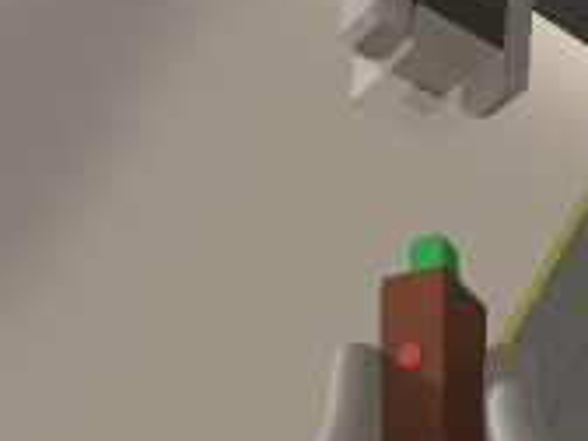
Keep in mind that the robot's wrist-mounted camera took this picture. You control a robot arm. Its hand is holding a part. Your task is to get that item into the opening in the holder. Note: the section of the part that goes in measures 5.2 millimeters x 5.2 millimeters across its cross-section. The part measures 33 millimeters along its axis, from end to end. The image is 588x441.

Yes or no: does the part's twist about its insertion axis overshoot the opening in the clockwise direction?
Yes
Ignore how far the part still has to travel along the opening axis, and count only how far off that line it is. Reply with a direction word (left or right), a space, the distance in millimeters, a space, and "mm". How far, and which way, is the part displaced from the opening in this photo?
right 3.5 mm
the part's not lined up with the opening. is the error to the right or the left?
to the right
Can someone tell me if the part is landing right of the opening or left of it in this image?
It's landing right of it.
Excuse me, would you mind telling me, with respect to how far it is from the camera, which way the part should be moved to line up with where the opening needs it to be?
Farther from the camera
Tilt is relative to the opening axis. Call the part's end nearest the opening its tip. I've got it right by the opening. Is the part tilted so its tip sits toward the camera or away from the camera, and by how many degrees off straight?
Tip toward the camera, 4°
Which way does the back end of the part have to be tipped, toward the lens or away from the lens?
Toward the lens
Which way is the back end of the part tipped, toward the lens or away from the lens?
Away from the lens
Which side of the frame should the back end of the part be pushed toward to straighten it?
Left
